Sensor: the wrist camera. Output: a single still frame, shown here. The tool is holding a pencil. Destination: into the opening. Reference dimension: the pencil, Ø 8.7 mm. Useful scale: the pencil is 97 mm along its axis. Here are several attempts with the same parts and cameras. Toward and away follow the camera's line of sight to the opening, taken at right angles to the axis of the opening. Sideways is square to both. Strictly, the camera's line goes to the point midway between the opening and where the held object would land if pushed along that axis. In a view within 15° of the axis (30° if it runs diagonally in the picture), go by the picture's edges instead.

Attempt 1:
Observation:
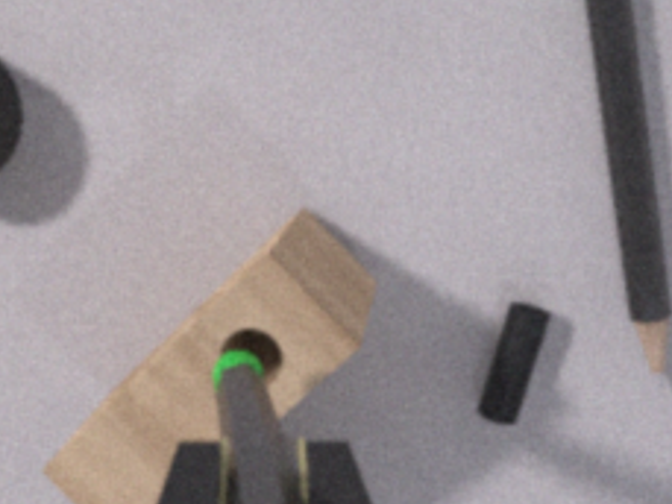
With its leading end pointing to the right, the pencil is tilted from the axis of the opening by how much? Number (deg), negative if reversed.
-9
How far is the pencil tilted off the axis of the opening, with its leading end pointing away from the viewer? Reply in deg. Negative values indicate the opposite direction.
+13

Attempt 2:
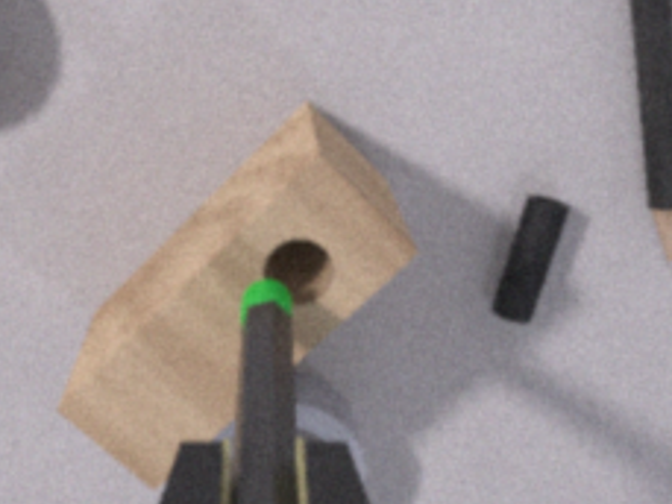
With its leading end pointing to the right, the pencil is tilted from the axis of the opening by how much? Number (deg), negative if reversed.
+1
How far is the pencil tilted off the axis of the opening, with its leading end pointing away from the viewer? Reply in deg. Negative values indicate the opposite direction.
-1

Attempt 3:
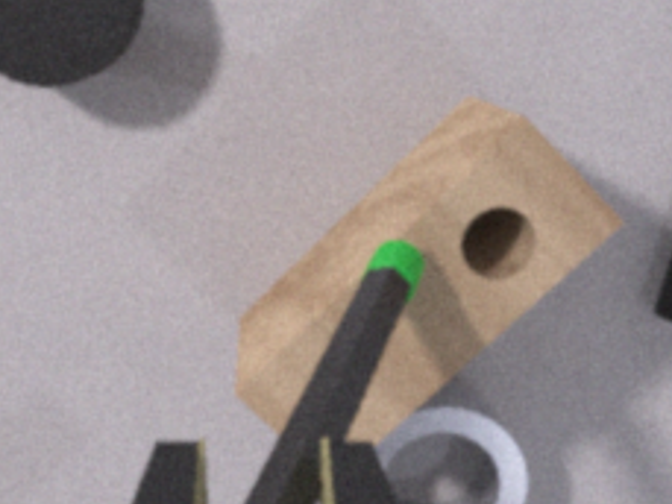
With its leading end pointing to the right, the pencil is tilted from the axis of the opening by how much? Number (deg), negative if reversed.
+19
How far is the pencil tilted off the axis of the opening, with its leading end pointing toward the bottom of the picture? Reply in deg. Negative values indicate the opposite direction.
-15

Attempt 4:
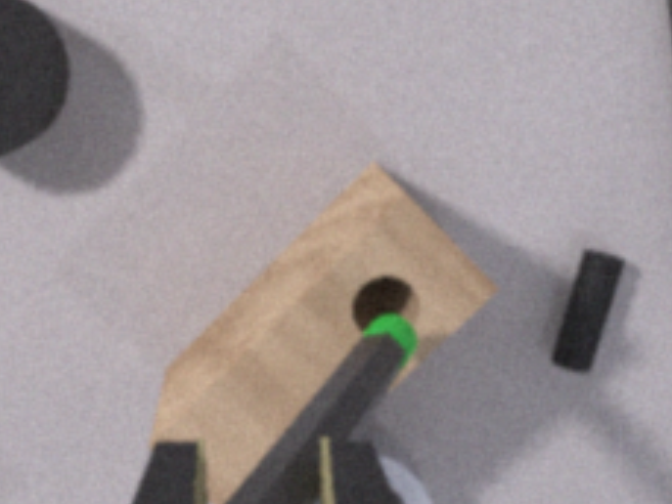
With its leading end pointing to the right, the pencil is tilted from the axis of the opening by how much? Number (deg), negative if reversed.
+18

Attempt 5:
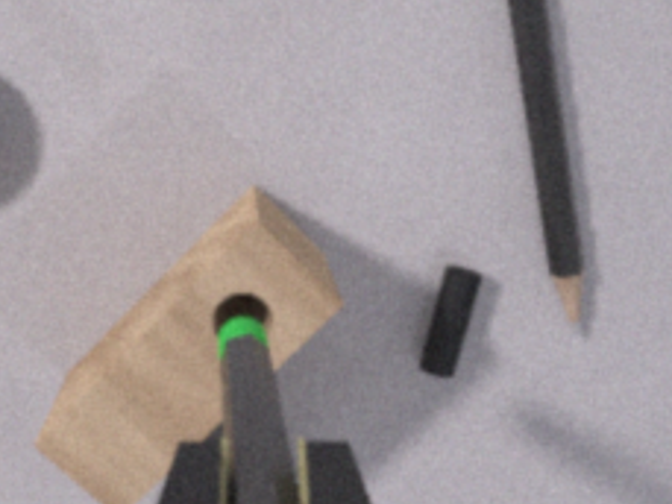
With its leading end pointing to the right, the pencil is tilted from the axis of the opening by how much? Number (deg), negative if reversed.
-2
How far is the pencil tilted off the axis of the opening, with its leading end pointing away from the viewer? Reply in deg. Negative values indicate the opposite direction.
0

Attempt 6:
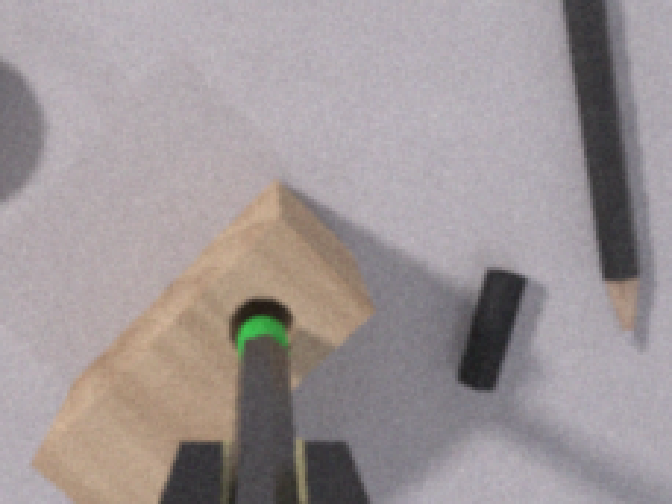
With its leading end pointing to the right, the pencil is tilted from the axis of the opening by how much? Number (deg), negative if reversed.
0
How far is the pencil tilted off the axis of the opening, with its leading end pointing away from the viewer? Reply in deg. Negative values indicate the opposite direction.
0

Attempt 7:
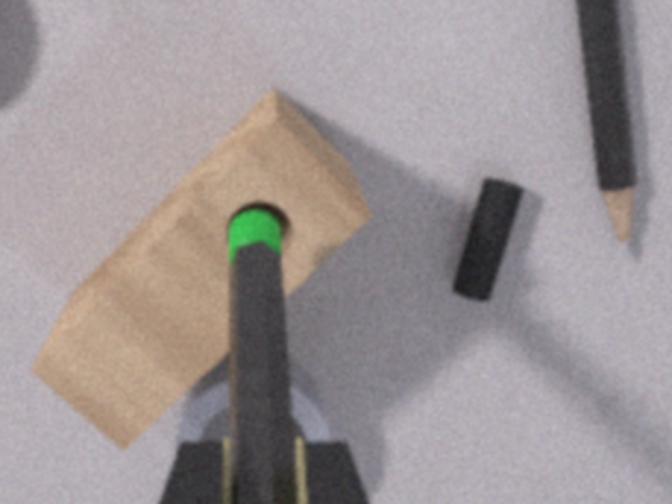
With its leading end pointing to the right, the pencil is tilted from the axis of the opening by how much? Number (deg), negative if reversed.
-1
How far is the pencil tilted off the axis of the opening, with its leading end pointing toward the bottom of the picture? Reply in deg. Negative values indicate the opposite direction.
-17

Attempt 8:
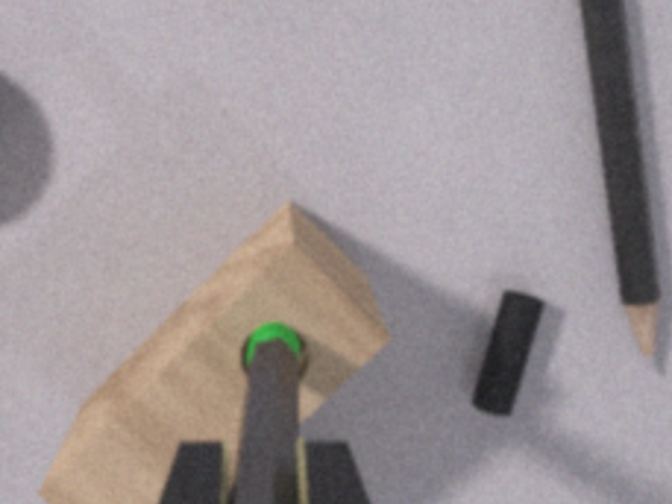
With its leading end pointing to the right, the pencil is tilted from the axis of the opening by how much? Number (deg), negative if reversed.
+1
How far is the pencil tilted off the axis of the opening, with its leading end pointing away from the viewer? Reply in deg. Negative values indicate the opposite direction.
+1
